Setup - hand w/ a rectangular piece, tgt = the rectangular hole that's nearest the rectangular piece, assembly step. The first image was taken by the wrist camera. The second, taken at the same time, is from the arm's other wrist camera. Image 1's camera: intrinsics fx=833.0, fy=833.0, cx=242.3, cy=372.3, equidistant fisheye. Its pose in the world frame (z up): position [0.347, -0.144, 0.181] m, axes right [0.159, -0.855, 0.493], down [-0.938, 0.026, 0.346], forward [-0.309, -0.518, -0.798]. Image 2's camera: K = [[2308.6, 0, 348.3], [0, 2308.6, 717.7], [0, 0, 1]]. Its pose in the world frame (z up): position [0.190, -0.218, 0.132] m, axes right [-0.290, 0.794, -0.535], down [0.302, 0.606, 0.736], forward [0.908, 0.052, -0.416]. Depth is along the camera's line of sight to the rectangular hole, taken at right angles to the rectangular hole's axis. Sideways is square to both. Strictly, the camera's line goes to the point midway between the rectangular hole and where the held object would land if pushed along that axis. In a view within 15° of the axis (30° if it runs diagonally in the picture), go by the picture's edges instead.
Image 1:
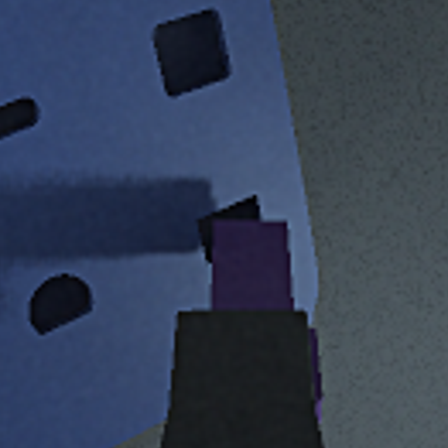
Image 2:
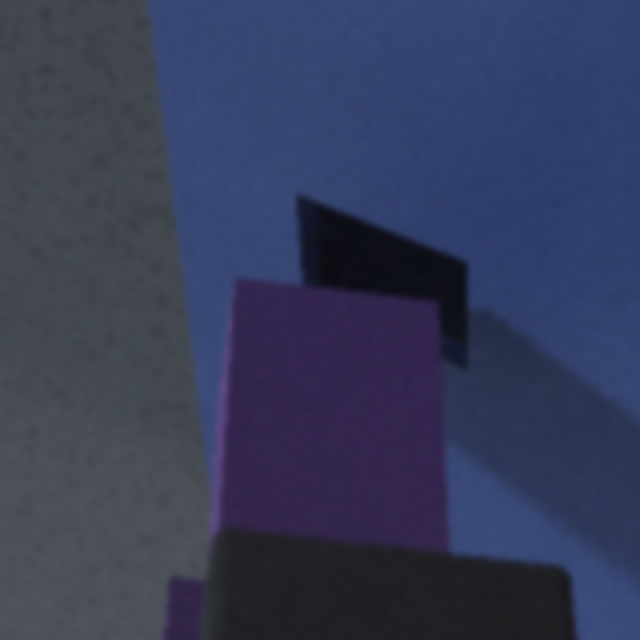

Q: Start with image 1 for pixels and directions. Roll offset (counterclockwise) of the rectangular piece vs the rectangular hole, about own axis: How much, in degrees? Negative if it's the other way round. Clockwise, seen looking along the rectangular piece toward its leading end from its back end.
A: -8
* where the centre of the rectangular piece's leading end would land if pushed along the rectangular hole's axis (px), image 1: (231, 229)
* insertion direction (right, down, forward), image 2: [0.54, -0.68, 0.49]
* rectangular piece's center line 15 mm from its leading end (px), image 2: (324, 487)
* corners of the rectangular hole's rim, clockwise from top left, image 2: (295, 192), (468, 261), (468, 370), (303, 301)
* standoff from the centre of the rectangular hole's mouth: 7 mm
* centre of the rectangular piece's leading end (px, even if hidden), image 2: (326, 345)
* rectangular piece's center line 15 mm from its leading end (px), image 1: (251, 290)
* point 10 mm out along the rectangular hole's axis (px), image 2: (301, 372)
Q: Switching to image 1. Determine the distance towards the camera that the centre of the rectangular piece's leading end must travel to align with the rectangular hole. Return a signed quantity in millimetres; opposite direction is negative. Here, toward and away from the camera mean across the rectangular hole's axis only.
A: 0
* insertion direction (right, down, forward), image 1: [-0.51, -0.42, 0.75]
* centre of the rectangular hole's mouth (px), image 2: (382, 282)
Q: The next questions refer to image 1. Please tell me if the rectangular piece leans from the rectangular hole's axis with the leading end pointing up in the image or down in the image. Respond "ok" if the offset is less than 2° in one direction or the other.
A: up
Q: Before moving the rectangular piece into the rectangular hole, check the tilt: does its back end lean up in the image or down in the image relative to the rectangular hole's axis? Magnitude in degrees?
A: down, 30°
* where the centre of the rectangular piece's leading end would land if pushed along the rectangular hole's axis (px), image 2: (383, 282)
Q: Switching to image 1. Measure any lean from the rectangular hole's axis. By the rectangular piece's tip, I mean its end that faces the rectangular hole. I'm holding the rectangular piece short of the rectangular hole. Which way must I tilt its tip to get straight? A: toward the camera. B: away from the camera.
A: A
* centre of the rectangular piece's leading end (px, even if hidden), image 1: (250, 240)
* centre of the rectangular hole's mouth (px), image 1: (231, 229)
